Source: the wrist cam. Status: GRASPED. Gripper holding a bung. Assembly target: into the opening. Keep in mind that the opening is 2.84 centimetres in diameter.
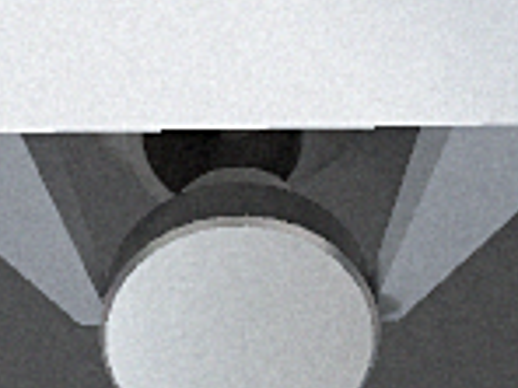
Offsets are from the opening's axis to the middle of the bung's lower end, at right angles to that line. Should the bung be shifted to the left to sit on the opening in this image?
Yes

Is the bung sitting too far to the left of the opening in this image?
No

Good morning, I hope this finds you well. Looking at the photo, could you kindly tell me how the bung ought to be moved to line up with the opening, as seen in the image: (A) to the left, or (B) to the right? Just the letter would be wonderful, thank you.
A

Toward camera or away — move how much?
5.6 mm toward the camera.

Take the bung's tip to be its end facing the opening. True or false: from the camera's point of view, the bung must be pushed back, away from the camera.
False

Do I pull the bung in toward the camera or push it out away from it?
Pull it in toward the camera, 5.6 mm.
